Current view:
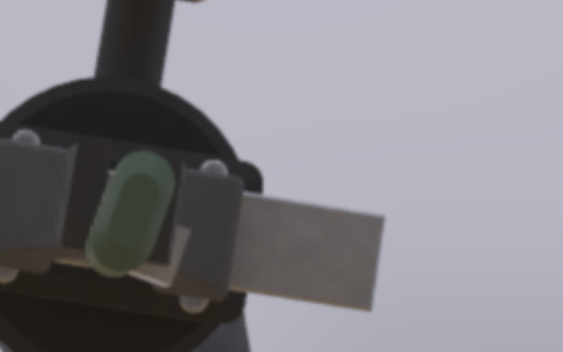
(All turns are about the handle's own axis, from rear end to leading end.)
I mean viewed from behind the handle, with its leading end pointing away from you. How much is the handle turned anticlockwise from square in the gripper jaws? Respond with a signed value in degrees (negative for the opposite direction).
11
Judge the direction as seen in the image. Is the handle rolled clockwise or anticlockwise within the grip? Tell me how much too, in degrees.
clockwise, 11 deg
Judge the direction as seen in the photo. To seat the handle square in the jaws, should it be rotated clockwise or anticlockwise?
anticlockwise
